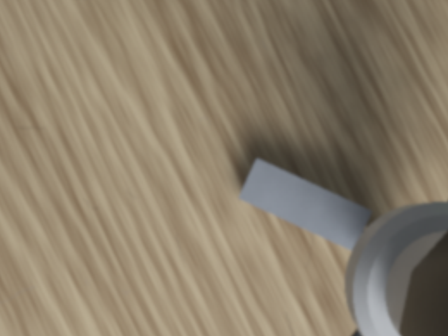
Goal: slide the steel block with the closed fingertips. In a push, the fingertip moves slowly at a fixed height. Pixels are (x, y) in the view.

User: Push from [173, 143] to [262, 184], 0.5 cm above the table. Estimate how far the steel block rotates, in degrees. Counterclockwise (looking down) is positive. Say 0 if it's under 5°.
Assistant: 0
